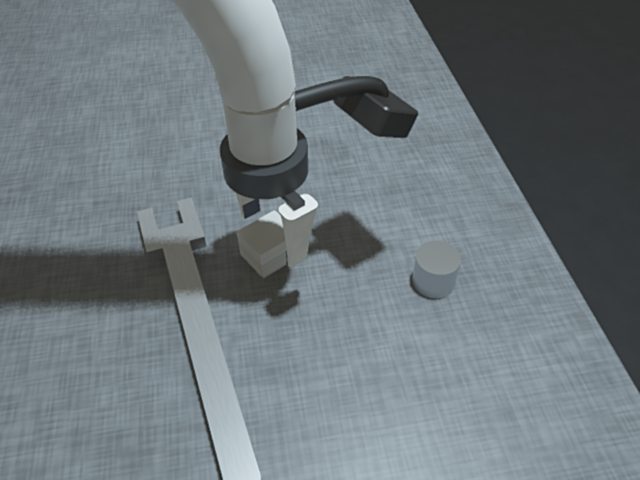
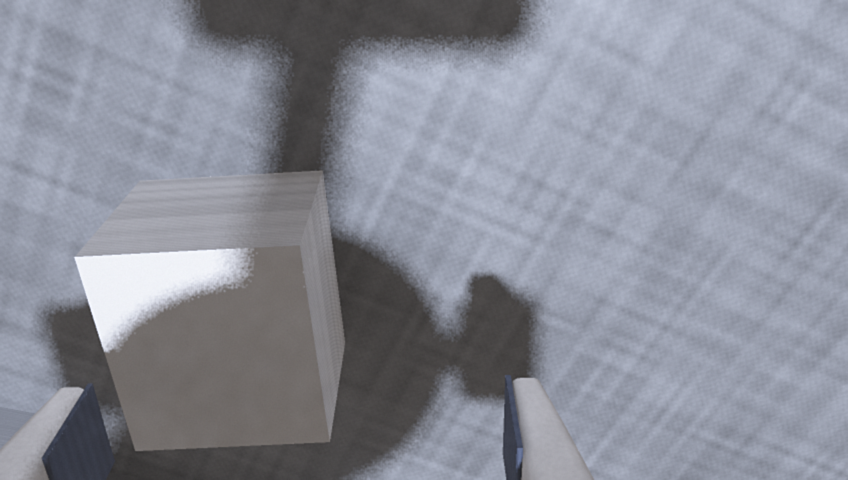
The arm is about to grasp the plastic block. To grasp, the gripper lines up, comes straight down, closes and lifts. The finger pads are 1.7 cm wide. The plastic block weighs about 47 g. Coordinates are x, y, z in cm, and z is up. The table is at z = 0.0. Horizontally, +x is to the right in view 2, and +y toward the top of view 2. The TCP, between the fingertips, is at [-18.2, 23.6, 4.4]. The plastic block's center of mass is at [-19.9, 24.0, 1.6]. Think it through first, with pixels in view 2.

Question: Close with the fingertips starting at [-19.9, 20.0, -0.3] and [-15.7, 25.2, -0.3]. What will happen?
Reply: Open fingertips: [268, 400] and [443, 209]
Their height above the table: -0.3 cm
Way in: a finger hits the table at [294, 425].
Answer: A finger hits the table on the way in.
